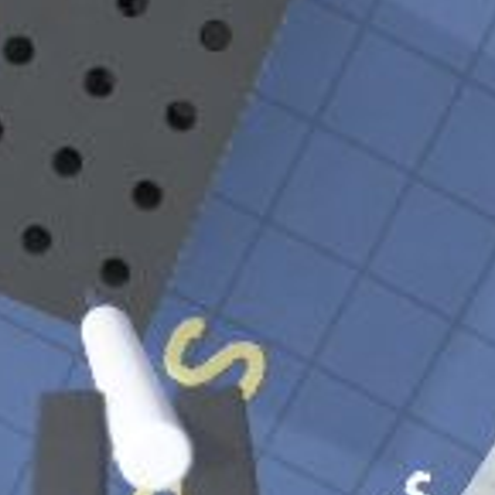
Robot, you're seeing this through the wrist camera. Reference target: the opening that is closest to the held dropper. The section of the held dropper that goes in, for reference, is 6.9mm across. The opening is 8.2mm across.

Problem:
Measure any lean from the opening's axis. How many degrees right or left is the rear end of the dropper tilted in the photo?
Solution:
12.4° right.

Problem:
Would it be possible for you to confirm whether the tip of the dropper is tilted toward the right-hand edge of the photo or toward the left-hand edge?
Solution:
It is tilted toward the left-hand edge.

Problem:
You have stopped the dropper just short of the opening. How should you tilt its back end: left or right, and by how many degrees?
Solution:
Left, 12.4°

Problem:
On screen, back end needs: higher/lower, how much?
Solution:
Lower, 1.9°

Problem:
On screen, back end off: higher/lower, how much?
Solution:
Higher, 1.9°

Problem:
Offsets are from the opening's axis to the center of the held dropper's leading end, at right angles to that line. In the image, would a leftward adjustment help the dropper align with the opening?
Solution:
No

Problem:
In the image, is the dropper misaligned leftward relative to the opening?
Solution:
Yes
